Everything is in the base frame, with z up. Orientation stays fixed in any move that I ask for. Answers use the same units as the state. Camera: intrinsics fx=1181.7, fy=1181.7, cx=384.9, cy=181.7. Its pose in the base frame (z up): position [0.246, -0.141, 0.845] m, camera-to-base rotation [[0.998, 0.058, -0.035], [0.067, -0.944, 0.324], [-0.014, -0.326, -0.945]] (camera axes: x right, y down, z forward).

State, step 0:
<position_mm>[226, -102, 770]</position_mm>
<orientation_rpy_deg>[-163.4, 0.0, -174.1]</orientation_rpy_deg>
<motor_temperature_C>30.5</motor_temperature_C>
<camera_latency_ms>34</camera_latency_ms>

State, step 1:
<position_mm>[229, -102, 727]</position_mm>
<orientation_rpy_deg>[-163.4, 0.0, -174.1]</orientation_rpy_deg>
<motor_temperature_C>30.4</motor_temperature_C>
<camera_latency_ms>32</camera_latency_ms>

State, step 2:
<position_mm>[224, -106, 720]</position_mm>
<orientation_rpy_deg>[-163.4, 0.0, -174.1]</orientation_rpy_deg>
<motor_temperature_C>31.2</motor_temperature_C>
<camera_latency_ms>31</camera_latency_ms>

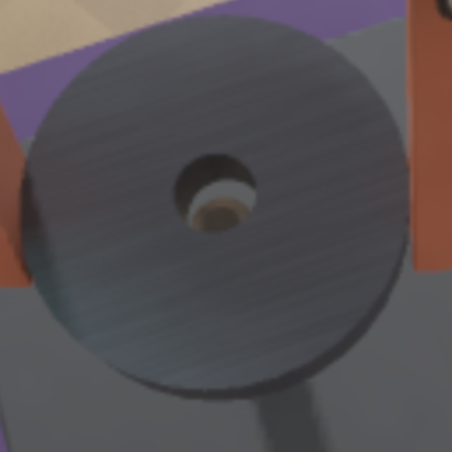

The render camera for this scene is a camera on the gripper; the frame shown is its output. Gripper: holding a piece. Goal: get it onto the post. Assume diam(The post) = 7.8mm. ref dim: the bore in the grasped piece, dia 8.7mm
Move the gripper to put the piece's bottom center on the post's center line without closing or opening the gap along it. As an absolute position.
[223, -106, 720]
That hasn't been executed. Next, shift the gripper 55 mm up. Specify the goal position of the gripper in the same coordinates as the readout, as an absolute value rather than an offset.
[224, -106, 775]
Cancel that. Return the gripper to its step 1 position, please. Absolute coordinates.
[229, -102, 727]
